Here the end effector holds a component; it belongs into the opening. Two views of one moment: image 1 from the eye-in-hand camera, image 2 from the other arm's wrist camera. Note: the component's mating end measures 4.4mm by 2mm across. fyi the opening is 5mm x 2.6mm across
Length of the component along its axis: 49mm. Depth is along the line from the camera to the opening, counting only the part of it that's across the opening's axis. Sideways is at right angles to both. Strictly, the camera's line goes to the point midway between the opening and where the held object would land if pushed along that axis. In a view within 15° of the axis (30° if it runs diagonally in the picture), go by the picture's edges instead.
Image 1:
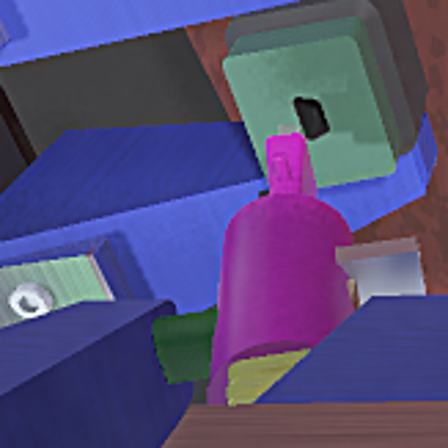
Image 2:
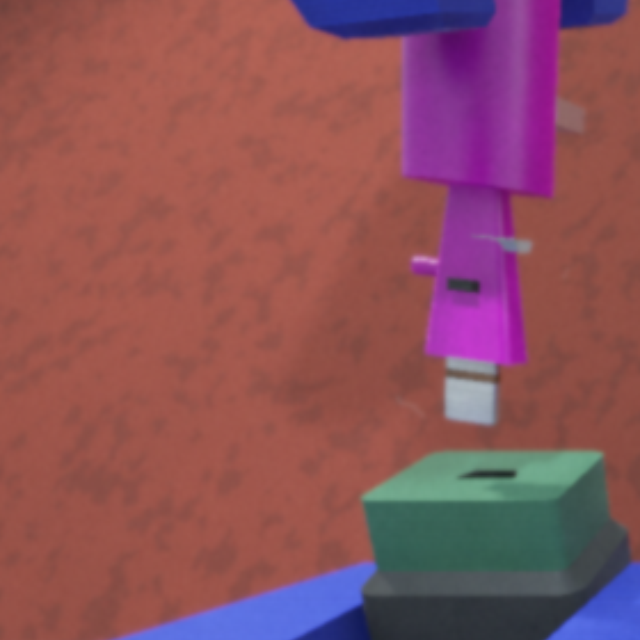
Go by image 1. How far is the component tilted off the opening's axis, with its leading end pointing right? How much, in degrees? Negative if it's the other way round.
-10

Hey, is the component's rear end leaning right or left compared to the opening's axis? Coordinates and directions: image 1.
Right

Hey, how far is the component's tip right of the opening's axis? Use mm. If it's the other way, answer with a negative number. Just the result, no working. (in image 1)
-0.9

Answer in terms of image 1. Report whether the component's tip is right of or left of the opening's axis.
Left

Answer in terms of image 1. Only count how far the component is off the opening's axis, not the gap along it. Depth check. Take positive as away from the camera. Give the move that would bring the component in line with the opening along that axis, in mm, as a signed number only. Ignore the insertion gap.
-0.7

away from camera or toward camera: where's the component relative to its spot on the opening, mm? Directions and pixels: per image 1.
away from camera, 0.7 mm

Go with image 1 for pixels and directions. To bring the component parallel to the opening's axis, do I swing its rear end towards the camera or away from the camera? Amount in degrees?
1° towards
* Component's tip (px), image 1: [292, 140]
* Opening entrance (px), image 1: [312, 118]
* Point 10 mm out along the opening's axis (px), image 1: [294, 159]
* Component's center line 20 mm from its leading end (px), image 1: [289, 251]
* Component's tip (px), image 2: [476, 420]
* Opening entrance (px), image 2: [490, 474]
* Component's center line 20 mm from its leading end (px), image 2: [480, 173]
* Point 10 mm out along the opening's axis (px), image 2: [472, 361]
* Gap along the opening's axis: 5.2 mm
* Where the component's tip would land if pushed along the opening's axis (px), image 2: [485, 478]
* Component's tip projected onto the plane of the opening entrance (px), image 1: [301, 120]

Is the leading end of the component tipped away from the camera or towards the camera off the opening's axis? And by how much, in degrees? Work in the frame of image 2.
4° towards

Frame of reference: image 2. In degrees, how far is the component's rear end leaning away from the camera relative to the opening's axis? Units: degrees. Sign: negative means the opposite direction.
4
